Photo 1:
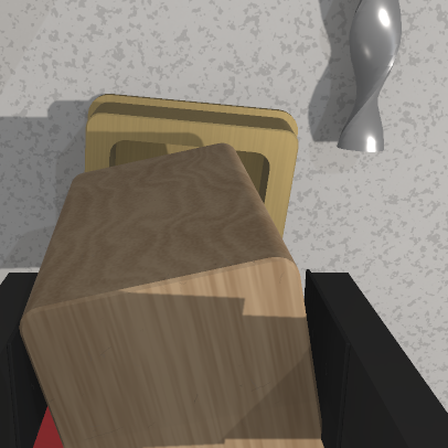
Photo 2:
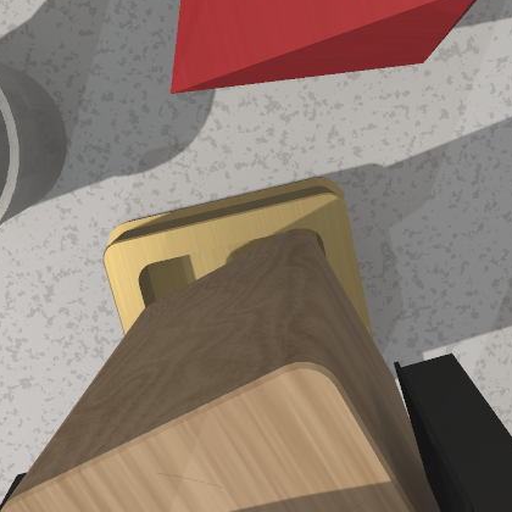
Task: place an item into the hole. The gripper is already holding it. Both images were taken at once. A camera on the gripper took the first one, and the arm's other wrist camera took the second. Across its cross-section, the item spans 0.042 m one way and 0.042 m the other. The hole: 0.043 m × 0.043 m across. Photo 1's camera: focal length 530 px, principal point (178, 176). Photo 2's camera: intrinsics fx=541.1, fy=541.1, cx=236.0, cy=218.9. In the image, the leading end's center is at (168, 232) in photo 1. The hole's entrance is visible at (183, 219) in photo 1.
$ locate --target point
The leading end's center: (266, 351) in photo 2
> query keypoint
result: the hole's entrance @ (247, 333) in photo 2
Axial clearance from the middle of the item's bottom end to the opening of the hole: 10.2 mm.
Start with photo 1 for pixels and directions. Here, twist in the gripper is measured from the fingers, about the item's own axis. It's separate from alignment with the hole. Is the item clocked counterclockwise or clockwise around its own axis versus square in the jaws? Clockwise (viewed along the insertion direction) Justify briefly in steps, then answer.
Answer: Across its leading end, its midline runs from (91, 248) to (245, 215)
Square in the fingers, that would run from (89, 234) to (246, 230)
So it's rolled about 12° counterclockwise
Answer: counterclockwise
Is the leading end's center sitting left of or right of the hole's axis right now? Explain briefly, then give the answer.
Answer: Leading end at (168, 232), hole at (183, 219)
Gap along the axis ≈ 10.2 mm
Pushed straight in, it lands at (170, 215)
Its miss has a component of 13.6 px left
Scale that way ≈ 3.6 px/mm
Offset = 13.6 / 3.6 = 3.8 mm
Answer: left
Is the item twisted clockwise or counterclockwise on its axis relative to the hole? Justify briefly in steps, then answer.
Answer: Across its leading end, its midline runs from (91, 248) to (245, 215)
Matched to the hole, that would run from (88, 228) to (246, 236)
So it's rolled about 17° counterclockwise
Answer: counterclockwise
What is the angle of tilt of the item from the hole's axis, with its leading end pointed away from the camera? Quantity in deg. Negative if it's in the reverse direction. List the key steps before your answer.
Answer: If it were straight, the item would be seen about 27° from end-on
It's seen about 26° from end-on
Its rear end leans 27 - 26 = 1° towards the camera, so its leading end points away from the camera
Answer: +1
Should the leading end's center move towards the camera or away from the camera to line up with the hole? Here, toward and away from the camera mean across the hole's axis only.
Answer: away
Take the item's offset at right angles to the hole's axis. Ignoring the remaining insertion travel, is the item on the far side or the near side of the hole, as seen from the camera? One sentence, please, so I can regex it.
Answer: It is on the near side.
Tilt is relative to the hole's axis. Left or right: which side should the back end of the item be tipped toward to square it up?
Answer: Left
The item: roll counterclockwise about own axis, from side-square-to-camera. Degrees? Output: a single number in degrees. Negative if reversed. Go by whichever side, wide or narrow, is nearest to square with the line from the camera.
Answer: +8
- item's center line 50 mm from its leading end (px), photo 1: (180, 361)
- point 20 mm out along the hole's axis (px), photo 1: (181, 254)
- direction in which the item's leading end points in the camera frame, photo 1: [-0.06, -0.34, 0.94]
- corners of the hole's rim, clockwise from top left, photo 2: (134, 267), (319, 224), (356, 398), (181, 435)
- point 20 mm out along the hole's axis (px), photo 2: (248, 373)
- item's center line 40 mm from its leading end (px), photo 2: (253, 478)
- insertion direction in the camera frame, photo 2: [0.01, -0.18, 0.98]
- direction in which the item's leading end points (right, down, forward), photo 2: [0.10, -0.21, 0.97]
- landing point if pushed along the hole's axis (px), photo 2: (264, 333)
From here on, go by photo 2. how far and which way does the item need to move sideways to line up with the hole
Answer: 3.9 mm left
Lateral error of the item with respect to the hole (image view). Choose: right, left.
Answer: Right
